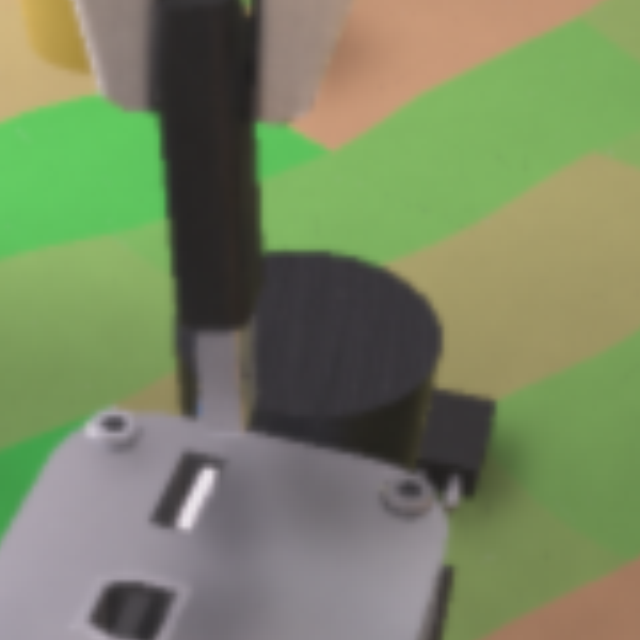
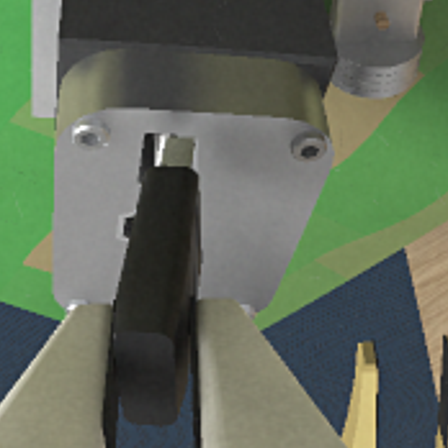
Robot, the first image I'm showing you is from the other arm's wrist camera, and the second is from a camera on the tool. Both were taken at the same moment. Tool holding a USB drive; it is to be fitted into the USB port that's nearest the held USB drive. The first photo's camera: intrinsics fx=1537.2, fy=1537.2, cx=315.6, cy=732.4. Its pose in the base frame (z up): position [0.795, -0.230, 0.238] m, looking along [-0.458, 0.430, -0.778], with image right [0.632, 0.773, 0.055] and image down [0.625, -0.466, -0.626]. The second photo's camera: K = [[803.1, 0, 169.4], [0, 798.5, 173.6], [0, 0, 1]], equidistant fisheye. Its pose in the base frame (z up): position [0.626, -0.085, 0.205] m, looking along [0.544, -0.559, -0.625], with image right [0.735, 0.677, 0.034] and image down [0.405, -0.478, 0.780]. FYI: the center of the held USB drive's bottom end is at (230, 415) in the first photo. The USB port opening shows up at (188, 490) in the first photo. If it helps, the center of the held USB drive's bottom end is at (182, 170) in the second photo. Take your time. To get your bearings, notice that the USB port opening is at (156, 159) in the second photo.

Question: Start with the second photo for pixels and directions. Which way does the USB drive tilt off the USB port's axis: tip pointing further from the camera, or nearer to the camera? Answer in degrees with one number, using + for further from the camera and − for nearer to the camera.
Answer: 18
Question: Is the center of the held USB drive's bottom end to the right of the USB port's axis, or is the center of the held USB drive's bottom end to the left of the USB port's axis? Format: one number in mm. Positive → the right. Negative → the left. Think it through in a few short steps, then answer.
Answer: Tip at (182, 170), USB port at (156, 159)
Gap along the axis ≈ 6.7 mm
Pushed straight in, it lands at (180, 136)
Its miss has a component of 24.4 px to the right
Scale that way ≈ 6.43 px/mm
Offset = 24.4 / 6.43 = 3.8 mm
Answer: 3.8
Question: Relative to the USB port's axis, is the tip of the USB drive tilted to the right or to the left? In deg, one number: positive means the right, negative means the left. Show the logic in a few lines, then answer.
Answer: Tip at (182, 170)
30 mm back along its center line: (158, 310)
If it were straight, that would be at (192, 353)
The difference has a component of 31.3 px to the left
At about 8.19 px/mm, that's 31.3 / 8.19 = 3.8 mm
Its tail end leans asin(3.8 / 30) = 7° that way, so its tip points to the right
Answer: 7
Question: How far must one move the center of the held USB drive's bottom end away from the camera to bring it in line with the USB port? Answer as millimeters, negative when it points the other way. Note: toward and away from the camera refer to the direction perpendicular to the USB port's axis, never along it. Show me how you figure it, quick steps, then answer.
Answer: The second photo: tip at (182, 170), USB port at (156, 159)
The first photo: tip at (230, 415), USB port at (188, 490)
Let g be the gap along the axis, d the offset away from the second photo's camera, and s the offset to the right in the second photo
s ≈ 3.8 mm
In the second photo it looks 1.7 mm out along the axis: 0.77 g + 0.64 d - 0.01 s = 1.7
In the first photo it looks 8.0 mm out along the axis: 0.74 g - 0.66 d - 0.12 s = 8.0
Solving: g = 6.7 mm, d = -5.3 mm
Answer: 5.3
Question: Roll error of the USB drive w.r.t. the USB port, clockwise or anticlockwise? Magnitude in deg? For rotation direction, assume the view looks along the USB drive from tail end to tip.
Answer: anticlockwise, 10 deg
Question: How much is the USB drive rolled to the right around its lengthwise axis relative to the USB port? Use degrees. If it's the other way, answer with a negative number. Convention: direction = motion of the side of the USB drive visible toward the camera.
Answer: -10
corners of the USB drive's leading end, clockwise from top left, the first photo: (218, 395), (258, 395), (244, 437), (202, 437)
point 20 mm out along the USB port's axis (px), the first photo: (186, 339)
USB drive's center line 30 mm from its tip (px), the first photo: (209, 123)
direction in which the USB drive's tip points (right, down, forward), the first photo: [0.04, 0.84, 0.54]
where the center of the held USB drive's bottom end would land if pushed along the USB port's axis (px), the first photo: (230, 462)
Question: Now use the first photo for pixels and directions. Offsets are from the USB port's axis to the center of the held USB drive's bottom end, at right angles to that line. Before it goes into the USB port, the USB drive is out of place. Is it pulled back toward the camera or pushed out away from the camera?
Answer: Pushed out
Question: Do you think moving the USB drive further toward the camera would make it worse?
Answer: No
